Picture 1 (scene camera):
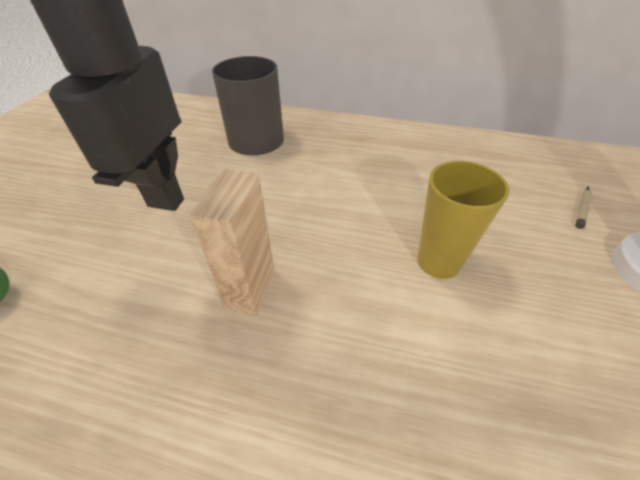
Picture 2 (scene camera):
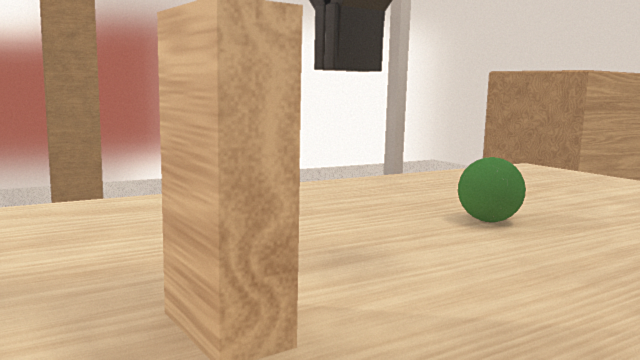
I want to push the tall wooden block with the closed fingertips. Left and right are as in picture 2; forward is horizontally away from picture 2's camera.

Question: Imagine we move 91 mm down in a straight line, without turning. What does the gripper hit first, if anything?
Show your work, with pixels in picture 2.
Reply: Path of the gripper's tip: (348, 71) to (341, 269)
Height above the table: 107 mm to 16 mm
Nothing is in the way.
Answer: Nothing
